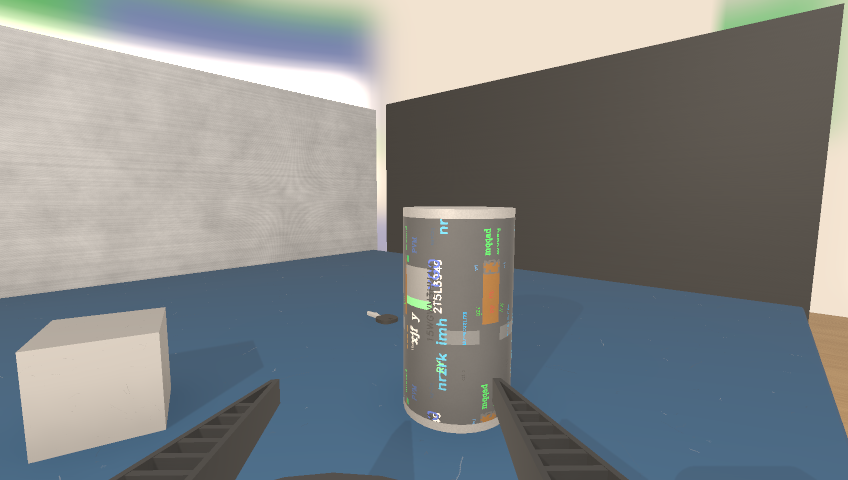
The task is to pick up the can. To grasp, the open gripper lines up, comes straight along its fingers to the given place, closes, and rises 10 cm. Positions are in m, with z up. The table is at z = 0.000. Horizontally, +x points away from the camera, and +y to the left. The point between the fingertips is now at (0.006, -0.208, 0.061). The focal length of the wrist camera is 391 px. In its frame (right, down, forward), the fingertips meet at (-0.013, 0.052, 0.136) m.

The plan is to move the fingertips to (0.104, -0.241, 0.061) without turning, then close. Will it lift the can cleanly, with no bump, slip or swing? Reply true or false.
true

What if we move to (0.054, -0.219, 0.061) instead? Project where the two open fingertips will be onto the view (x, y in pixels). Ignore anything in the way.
(341, 340) and (498, 340)

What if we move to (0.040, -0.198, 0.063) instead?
(284, 348) and (454, 347)
